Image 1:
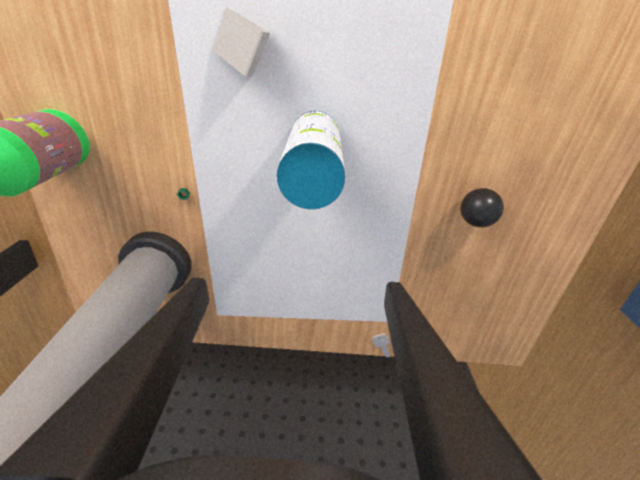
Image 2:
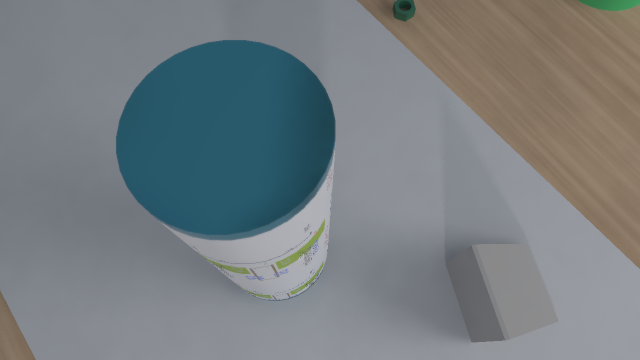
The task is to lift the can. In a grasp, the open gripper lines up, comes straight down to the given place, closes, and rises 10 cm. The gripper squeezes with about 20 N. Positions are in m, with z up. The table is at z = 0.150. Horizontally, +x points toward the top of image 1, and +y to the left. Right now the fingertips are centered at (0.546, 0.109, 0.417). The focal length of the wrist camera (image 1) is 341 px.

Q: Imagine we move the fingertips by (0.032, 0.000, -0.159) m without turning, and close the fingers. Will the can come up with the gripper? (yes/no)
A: no

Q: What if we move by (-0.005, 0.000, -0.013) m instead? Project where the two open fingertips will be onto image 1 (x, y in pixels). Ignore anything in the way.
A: (217, 281) and (380, 284)

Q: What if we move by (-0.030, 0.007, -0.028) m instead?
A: (219, 299) and (359, 302)

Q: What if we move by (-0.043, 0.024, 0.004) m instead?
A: (172, 361) and (330, 365)

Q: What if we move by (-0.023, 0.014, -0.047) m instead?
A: (213, 270) and (345, 273)
